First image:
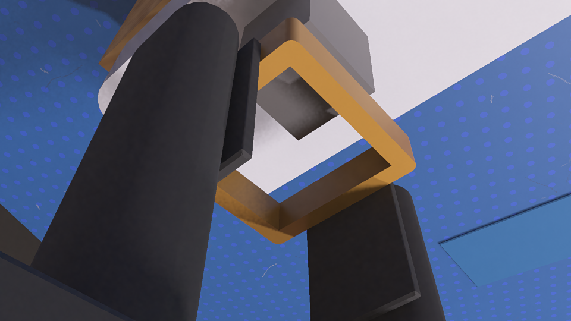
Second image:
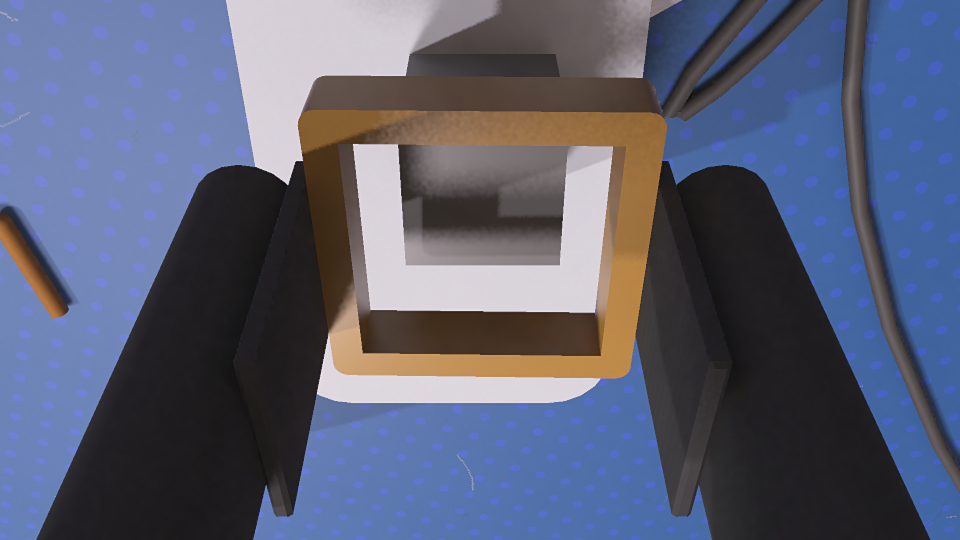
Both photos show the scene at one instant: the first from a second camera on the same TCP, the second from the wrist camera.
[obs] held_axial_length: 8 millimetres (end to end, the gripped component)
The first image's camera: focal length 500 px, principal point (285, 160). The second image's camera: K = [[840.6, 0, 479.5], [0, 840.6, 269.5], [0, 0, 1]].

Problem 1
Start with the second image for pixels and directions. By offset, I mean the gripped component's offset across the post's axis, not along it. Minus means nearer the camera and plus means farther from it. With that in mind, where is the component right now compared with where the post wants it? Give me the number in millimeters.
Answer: -4.6 mm

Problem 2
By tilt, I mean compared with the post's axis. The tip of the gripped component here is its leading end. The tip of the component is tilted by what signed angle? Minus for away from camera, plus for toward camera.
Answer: +2°

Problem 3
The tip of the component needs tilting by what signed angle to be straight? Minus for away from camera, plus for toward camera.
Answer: -2°
